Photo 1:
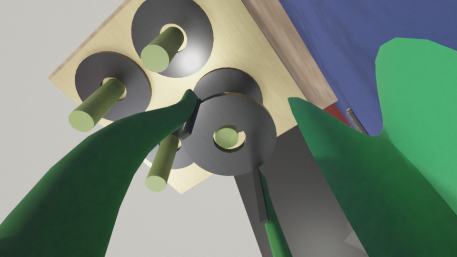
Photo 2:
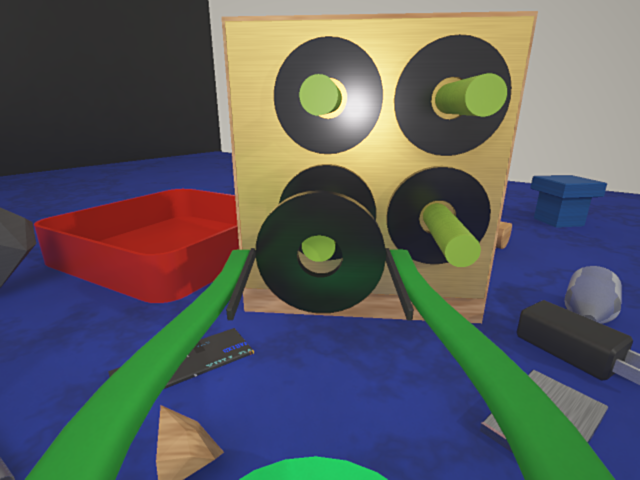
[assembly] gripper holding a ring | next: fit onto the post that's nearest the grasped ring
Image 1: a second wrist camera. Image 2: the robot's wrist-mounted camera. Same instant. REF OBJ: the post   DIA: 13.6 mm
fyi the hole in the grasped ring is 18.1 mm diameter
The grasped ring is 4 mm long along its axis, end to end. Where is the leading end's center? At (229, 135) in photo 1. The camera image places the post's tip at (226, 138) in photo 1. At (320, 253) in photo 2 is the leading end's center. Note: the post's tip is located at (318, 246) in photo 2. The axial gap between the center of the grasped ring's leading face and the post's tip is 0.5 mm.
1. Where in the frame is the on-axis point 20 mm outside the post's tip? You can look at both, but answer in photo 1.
(226, 159)
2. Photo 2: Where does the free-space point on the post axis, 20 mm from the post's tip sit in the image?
(313, 266)
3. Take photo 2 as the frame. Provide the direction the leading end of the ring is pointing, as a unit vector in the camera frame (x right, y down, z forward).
[0.08, -0.35, 0.93]
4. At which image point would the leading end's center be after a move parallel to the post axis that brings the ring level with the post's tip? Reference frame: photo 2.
(320, 252)
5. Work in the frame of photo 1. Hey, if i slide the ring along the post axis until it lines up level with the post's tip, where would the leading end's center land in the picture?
(229, 134)
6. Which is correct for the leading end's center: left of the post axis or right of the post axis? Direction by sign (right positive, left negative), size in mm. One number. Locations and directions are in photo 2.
2
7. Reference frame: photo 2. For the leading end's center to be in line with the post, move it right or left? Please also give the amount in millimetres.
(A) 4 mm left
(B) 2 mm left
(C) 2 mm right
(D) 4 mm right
B
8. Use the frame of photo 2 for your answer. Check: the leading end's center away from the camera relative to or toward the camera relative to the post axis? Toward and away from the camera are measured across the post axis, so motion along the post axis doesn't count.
Away
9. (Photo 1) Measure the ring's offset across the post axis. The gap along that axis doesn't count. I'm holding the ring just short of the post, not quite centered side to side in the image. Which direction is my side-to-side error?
Rightward.
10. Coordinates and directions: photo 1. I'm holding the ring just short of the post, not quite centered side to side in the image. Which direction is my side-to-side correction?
Leftward.
